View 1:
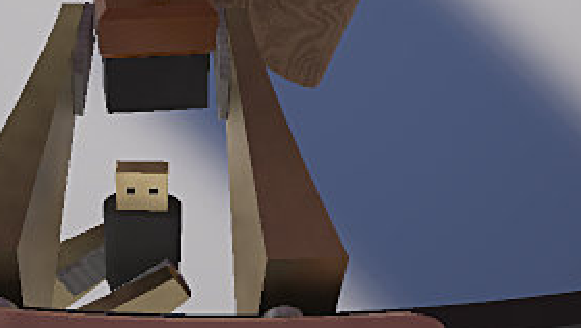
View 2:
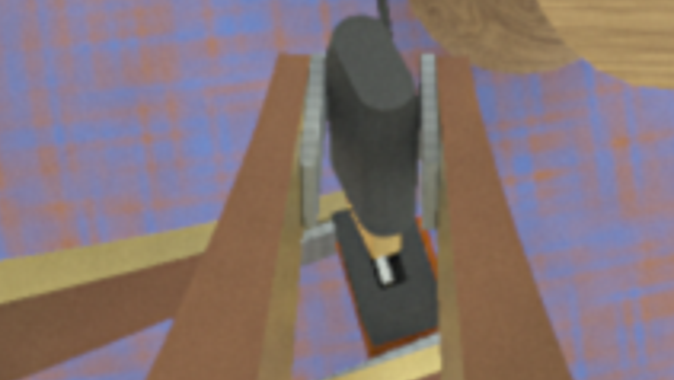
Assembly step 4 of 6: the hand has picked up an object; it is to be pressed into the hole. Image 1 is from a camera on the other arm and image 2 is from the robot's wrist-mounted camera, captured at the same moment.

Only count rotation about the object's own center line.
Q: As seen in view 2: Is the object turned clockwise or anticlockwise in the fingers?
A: anticlockwise
